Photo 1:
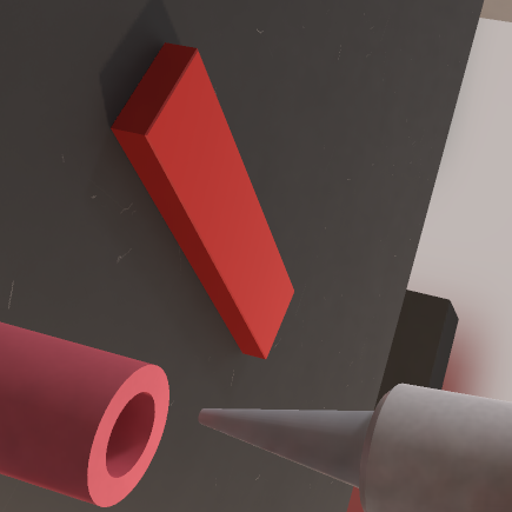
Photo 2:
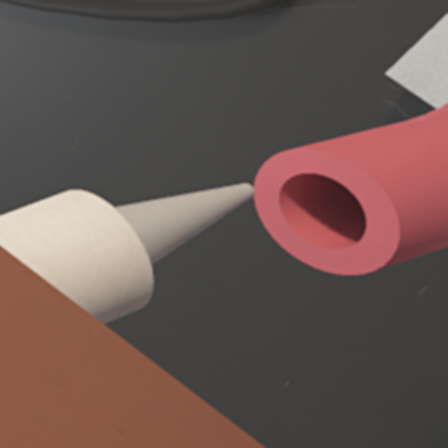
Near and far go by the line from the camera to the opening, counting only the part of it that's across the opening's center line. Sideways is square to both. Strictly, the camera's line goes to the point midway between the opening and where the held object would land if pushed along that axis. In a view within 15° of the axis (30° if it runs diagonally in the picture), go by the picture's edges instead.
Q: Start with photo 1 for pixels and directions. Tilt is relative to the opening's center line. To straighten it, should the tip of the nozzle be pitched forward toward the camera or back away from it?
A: The tip should be pitched forward toward the camera.
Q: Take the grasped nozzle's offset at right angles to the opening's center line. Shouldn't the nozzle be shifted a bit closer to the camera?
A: Yes
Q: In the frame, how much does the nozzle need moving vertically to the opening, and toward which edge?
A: 3.6 mm, toward the bottom edge
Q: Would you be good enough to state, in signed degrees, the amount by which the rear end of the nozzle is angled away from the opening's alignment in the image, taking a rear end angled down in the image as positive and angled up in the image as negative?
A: -3.8°
